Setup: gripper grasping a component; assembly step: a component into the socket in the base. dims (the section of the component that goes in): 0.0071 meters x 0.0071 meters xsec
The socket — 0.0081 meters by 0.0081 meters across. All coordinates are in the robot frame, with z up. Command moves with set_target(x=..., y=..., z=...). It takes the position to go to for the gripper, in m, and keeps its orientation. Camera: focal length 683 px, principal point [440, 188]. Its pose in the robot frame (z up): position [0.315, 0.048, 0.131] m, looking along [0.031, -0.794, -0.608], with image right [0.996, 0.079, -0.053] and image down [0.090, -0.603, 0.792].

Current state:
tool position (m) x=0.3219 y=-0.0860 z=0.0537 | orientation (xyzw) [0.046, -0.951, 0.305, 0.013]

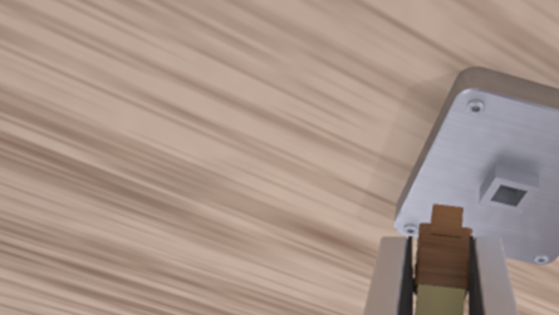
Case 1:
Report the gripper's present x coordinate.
0.3219
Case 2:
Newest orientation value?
[0.046, -0.951, 0.305, 0.013]
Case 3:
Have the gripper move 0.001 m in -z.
set_target(x=0.3219, y=-0.0860, z=0.0527)
